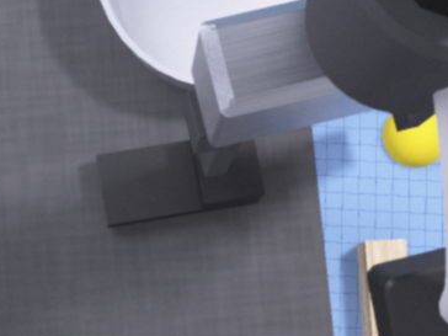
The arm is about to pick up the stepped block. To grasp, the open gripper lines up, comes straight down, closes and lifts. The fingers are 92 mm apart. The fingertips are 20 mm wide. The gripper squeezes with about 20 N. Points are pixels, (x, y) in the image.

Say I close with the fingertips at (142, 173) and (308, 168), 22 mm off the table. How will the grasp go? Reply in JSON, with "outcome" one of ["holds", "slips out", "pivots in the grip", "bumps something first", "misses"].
{"outcome": "holds"}
